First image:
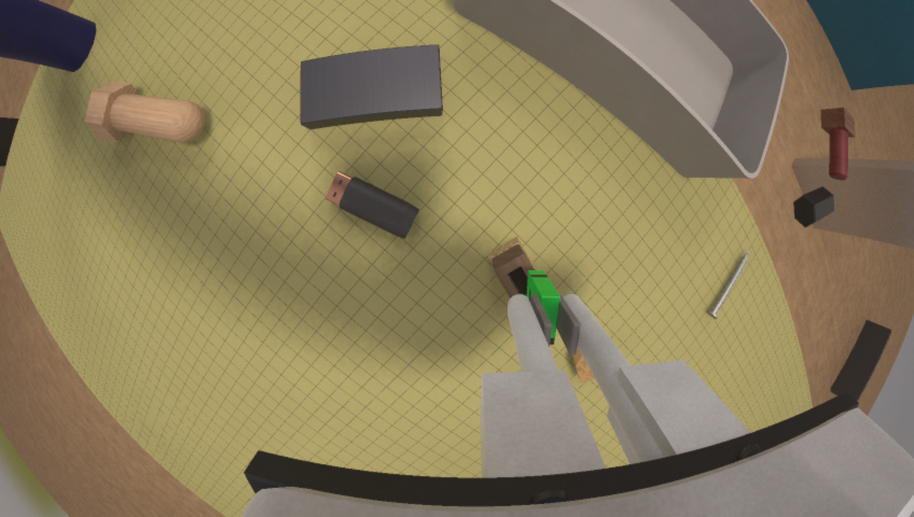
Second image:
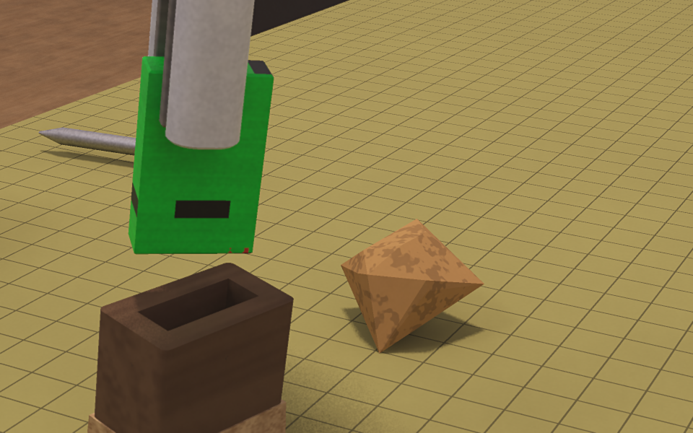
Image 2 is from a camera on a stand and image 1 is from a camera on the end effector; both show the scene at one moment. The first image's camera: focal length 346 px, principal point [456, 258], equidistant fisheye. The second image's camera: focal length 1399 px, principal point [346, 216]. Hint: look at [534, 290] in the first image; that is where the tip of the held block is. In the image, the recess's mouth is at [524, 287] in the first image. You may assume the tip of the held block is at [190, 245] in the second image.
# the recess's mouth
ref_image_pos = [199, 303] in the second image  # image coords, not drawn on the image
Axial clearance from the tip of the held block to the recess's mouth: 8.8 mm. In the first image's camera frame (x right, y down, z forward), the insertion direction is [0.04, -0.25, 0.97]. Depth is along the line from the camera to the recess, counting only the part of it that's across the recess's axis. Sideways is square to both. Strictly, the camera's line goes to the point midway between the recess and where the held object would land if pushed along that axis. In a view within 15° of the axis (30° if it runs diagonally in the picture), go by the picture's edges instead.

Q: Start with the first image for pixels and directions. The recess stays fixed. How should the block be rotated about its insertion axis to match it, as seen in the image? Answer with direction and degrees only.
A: counterclockwise 32 degrees

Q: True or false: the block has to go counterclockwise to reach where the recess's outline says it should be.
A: True.
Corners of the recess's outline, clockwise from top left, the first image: [506, 274], [521, 265], [540, 300], [527, 308]
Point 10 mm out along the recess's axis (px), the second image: [204, 246]
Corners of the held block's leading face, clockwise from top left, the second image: [128, 235], [243, 235], [252, 254], [133, 255]
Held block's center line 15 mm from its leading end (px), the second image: [199, 157]
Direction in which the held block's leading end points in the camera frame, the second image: [-0.14, 0.89, 0.43]
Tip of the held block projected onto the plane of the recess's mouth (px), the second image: [185, 294]
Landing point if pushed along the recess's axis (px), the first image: [530, 284]
